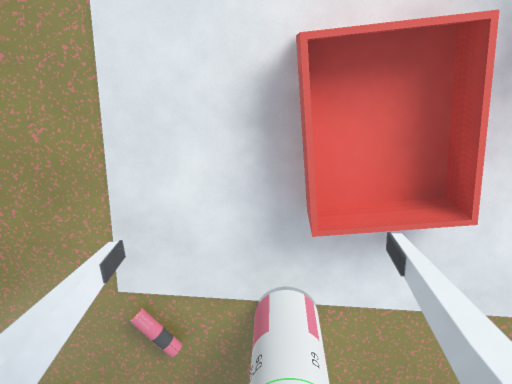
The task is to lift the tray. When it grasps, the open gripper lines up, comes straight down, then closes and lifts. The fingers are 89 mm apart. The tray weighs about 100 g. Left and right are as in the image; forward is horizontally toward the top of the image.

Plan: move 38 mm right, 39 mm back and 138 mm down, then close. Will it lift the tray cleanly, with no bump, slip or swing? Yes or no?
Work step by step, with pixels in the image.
Open fingertips: [255, 205] and [381, 200]
Their height above the table: 19 mm
Way in: clear.
The fingers overlap it by 24 mm from their tips.
Width at the pads: 4 mm
Once gripped, the pads press on it head-on.
Weight: about 100 g
Center of mass: [383, 127], 71 mm horizontally from the middle of where it's gripped
The pads can hold that.
Answer: Yes
